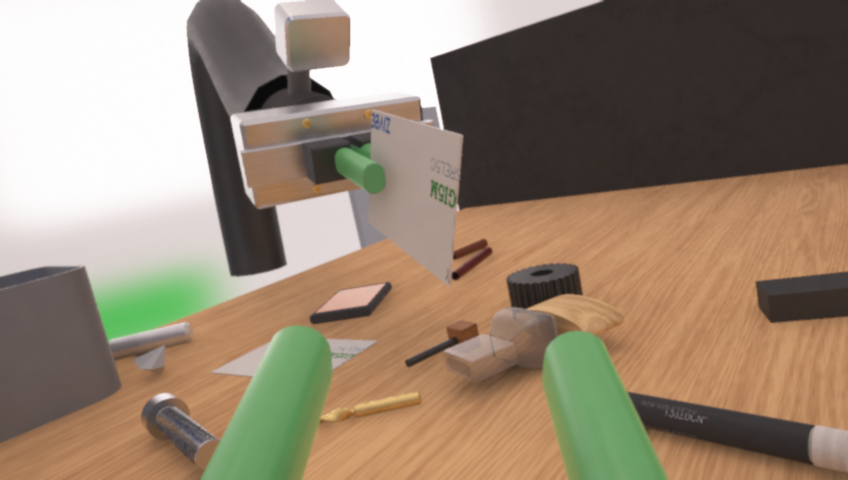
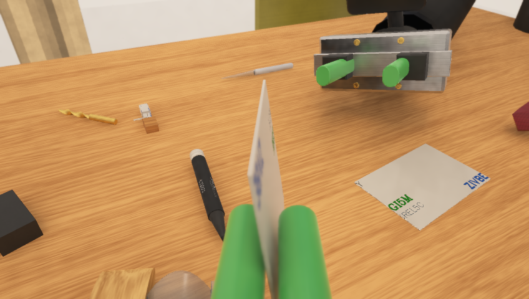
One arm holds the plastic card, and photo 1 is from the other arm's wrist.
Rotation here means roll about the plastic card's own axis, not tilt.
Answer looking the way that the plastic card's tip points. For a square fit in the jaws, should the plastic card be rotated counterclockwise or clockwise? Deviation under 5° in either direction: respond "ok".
Clockwise

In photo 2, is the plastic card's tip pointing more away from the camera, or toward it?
Away
